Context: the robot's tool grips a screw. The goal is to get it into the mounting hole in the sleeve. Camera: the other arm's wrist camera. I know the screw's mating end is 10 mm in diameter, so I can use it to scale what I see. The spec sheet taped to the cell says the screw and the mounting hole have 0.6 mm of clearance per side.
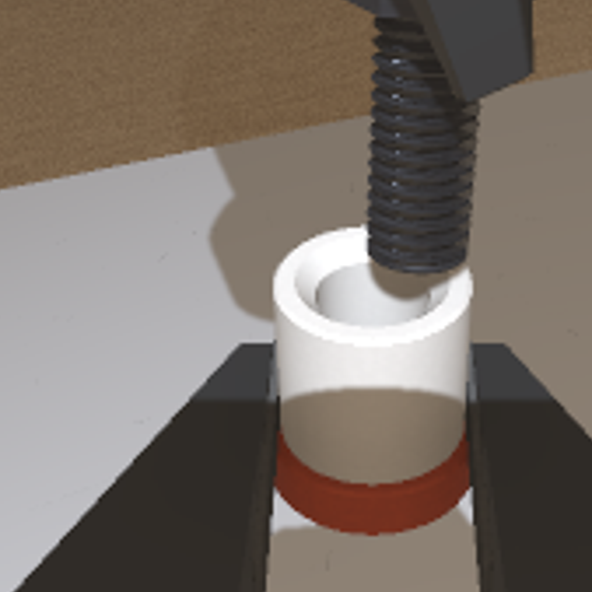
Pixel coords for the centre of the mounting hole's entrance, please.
(372, 279)

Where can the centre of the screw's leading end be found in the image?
(416, 252)

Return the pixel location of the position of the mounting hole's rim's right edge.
(430, 280)

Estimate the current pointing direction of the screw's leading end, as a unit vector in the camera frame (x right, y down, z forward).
[-0.04, 0.87, 0.49]

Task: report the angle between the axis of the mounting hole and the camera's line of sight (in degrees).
54°

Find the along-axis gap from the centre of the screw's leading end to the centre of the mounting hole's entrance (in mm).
2.8 mm

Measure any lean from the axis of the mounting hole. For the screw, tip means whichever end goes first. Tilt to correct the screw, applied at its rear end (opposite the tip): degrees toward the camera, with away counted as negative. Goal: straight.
9°

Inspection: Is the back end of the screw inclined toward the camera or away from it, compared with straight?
The back end is inclined 9° away from the camera.

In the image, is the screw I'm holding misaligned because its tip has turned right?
No

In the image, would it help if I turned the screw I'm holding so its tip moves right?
Yes

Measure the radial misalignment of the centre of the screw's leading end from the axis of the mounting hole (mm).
4.2 mm
